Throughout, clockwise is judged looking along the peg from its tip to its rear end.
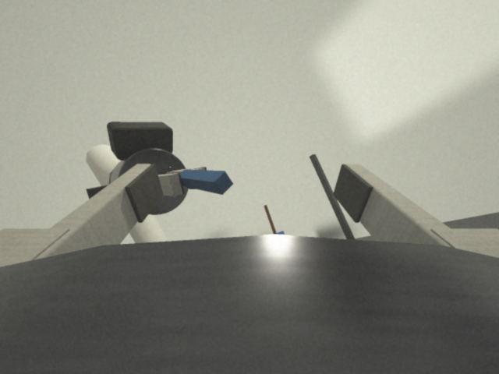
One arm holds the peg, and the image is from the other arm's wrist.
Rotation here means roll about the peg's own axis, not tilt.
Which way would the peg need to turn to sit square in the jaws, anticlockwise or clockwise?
clockwise
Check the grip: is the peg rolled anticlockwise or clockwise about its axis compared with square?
anticlockwise
